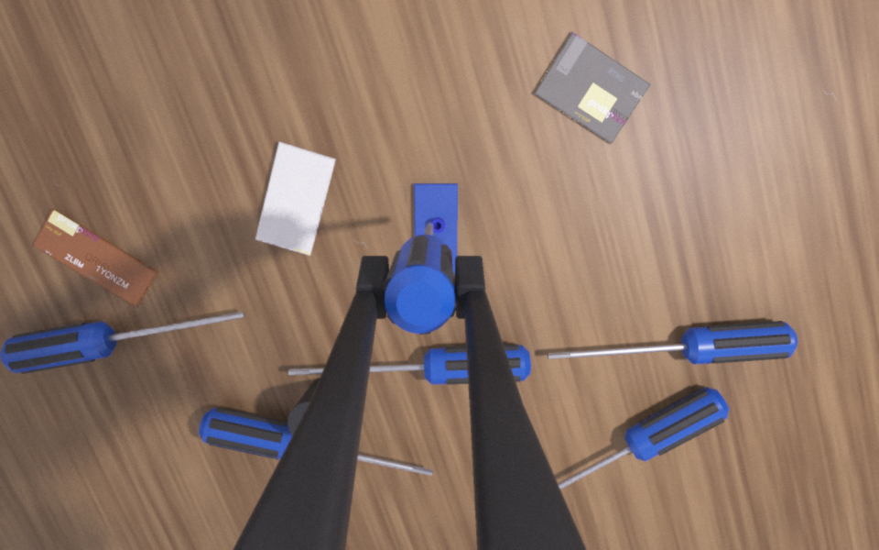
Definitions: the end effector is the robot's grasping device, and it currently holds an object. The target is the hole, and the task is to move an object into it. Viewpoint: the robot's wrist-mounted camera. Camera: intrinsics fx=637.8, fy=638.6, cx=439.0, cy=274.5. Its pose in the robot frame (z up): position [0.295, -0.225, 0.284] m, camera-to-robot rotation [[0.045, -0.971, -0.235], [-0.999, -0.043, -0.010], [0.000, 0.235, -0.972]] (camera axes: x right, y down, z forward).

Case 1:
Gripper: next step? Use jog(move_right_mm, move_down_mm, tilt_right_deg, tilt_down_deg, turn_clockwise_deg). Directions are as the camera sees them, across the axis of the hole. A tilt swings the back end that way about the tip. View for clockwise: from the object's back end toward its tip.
jog(3.1, 4.0, 0, 0, 0)
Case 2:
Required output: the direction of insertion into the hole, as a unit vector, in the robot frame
[0.00, 0.00, -1.00]
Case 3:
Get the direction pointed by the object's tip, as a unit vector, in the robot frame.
[0.00, -0.01, -1.00]
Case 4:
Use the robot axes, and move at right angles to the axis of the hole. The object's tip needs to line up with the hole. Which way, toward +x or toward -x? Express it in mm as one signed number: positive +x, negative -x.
-3.8
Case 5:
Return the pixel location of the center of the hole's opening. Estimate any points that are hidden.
(437, 226)
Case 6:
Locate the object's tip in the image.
(429, 226)
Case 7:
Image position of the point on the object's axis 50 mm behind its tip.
(426, 251)
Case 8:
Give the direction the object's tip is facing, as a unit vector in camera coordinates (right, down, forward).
[0.01, -0.24, 0.97]
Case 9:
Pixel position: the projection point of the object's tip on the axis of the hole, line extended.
(437, 235)
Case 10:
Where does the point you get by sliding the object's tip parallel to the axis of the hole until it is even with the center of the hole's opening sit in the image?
(430, 217)
